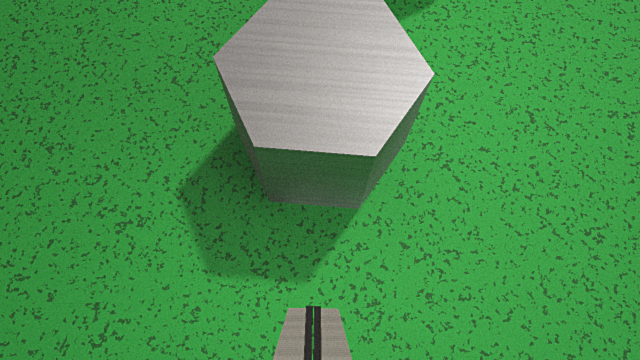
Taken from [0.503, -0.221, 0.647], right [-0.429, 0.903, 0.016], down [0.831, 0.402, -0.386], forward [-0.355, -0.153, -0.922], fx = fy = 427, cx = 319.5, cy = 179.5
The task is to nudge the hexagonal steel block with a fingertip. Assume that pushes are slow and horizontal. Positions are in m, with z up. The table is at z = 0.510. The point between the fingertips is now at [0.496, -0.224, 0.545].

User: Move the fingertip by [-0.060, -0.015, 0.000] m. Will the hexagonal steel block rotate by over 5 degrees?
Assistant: Yes

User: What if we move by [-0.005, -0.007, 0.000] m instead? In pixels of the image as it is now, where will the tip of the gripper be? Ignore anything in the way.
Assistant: [293, 288]

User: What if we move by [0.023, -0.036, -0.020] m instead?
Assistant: [152, 349]

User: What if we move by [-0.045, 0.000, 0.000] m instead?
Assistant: [388, 158]
